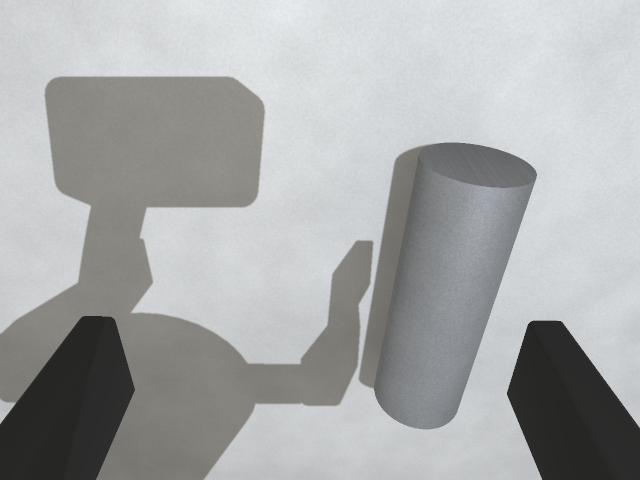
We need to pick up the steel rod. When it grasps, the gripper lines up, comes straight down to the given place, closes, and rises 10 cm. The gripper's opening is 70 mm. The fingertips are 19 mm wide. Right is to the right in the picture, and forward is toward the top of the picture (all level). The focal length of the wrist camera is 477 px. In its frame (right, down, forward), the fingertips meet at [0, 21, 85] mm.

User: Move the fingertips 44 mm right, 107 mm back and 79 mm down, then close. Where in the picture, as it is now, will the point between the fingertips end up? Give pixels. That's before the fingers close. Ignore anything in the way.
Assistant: [421, 403]

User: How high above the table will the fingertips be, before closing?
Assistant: 10 mm

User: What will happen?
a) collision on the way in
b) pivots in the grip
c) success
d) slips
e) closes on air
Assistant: e

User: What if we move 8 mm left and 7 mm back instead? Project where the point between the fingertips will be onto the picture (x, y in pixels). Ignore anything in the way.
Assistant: [276, 385]

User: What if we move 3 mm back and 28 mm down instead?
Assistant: [320, 279]
